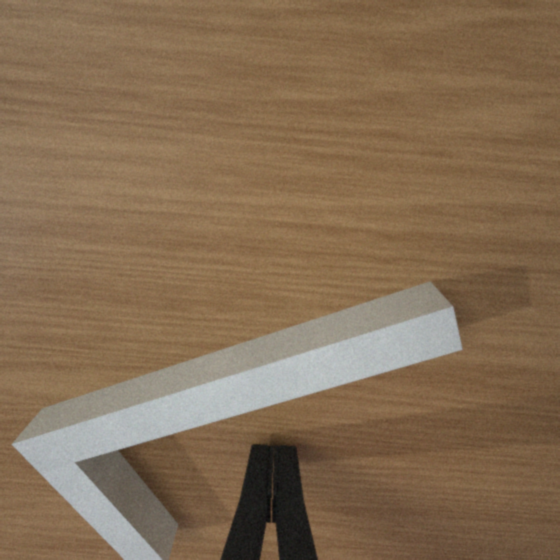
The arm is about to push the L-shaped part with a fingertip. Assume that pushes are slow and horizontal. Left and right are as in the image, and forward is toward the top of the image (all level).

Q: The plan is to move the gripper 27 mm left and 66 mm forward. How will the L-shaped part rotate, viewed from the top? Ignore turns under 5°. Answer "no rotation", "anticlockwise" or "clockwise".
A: anticlockwise

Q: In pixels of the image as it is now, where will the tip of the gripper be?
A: (185, 311)

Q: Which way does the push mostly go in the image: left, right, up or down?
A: up

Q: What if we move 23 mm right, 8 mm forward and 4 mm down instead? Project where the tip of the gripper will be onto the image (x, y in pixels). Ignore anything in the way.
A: (332, 437)

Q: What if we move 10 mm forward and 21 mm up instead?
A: (271, 496)
